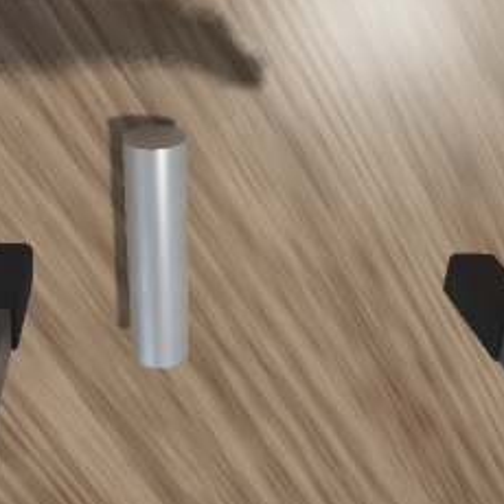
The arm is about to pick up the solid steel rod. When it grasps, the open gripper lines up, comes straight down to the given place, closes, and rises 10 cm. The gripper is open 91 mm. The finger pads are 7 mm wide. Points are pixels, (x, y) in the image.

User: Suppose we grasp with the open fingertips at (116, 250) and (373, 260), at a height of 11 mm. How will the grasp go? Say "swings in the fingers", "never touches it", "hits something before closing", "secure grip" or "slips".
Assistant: secure grip
